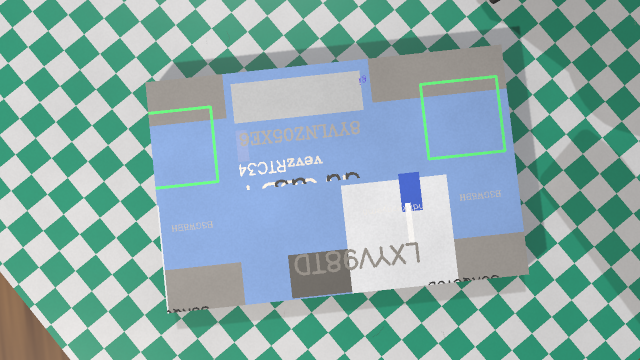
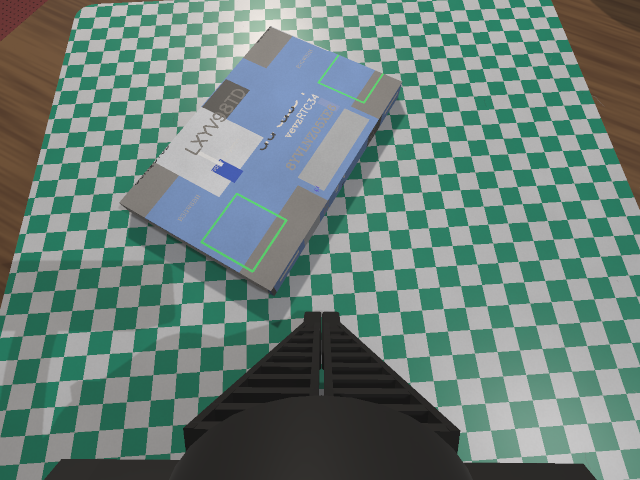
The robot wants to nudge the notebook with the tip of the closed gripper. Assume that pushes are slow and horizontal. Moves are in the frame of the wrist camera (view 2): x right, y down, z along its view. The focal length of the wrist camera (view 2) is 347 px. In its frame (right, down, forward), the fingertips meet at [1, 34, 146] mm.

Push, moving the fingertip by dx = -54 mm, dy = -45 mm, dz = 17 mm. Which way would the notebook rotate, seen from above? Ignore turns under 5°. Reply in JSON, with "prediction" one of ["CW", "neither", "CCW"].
{"prediction": "CW"}
